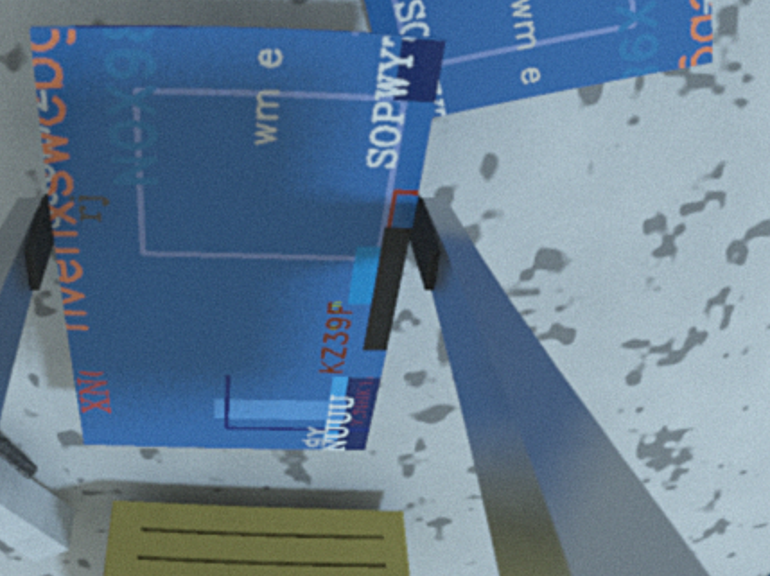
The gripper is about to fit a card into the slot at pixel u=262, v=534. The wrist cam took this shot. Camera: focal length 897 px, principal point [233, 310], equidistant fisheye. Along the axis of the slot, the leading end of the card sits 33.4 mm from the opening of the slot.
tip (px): [224, 447]
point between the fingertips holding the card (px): [232, 211]
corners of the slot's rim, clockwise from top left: [145, 527], [378, 534], [379, 539], [144, 531]
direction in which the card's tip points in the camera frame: [-0.03, 0.72, 0.69]
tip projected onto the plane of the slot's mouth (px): [220, 540]
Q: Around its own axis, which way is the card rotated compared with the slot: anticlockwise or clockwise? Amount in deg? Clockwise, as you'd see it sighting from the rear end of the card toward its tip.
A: 1° anticlockwise
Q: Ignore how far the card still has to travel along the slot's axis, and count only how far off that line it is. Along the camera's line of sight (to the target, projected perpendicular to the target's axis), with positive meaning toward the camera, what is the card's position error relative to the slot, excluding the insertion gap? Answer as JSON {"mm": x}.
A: {"mm": 2.4}
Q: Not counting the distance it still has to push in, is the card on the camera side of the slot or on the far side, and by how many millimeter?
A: On the camera side, 2.4 mm.
